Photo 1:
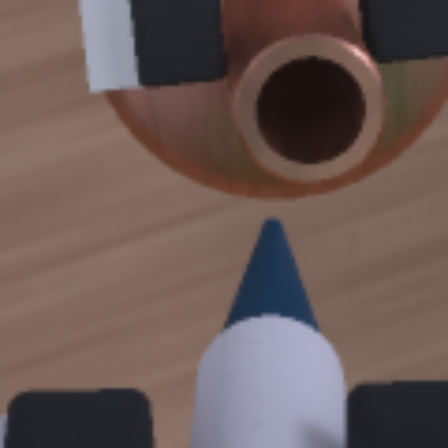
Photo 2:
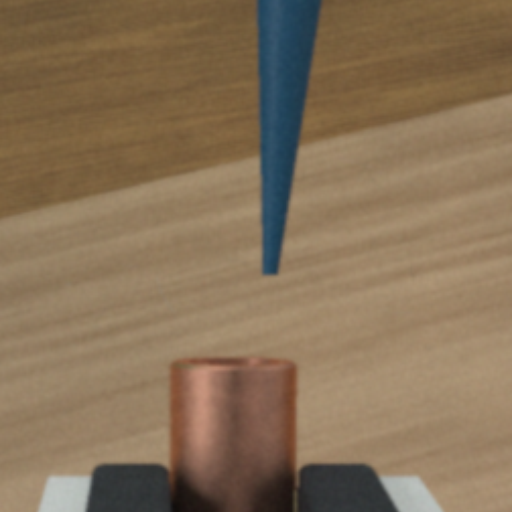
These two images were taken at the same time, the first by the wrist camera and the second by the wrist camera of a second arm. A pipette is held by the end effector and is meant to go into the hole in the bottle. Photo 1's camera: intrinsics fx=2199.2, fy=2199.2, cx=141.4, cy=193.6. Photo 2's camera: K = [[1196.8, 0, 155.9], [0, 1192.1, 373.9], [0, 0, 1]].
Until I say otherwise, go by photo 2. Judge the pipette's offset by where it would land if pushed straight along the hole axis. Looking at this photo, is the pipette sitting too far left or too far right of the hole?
It's sitting too far right.
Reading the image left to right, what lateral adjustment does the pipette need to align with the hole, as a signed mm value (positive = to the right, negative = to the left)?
-4 mm
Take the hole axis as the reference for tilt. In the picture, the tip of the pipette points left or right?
left
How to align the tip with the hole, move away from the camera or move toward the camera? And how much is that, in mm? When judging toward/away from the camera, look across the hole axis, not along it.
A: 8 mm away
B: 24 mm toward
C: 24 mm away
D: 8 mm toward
D
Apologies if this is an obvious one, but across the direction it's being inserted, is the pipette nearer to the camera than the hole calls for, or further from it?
further
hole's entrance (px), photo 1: [310, 110]
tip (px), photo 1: [272, 227]
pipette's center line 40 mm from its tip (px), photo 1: [270, 393]
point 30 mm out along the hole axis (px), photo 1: [340, 203]
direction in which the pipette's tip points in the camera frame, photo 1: [0.06, -0.25, 0.97]
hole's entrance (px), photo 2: [233, 361]
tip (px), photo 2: [270, 275]
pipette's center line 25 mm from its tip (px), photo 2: [286, 42]
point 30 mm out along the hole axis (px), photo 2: [235, 67]
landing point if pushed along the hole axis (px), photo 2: [269, 355]
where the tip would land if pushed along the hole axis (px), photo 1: [266, 199]
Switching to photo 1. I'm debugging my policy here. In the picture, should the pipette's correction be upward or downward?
Upward
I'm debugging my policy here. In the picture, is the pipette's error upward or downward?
Downward
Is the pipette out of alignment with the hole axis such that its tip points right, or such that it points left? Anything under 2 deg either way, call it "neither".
right
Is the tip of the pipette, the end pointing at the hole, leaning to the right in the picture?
Yes
